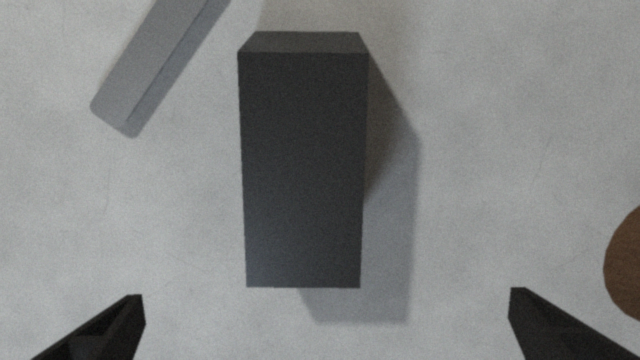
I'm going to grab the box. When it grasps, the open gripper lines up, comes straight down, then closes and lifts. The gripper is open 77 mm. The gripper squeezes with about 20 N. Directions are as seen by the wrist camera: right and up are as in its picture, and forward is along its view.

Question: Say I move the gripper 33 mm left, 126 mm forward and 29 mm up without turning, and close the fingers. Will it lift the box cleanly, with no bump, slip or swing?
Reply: No

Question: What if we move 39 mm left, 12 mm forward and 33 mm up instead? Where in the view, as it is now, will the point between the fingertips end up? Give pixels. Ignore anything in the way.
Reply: (158, 150)

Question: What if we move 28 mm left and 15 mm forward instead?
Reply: (209, 292)

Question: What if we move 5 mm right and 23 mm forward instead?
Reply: (345, 286)

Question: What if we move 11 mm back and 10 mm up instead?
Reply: (326, 268)

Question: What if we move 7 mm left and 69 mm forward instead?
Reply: (304, 261)

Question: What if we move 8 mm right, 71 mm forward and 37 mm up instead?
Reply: (347, 147)
